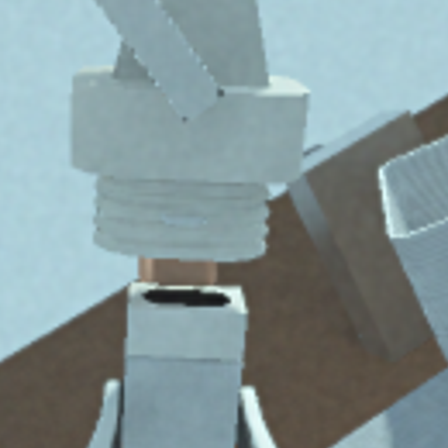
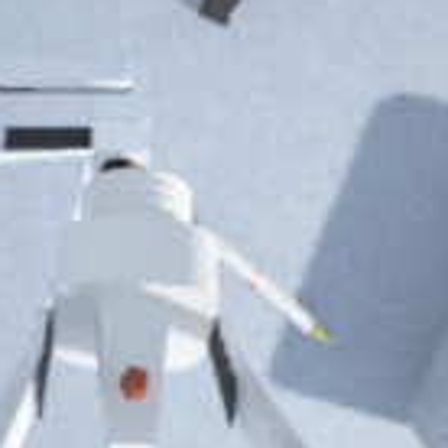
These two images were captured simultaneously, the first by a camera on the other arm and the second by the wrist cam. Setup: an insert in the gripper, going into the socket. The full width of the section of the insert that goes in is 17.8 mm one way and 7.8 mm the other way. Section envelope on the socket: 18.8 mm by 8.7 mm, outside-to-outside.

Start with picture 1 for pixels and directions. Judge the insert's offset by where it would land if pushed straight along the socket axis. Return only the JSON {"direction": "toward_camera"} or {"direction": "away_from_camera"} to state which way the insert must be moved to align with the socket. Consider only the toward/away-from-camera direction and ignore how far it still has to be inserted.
{"direction": "toward_camera"}
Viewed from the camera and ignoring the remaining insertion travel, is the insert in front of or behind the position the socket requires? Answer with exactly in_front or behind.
behind
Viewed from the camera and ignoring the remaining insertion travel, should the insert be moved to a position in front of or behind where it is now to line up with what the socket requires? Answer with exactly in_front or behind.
in_front
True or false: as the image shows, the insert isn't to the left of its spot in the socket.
False
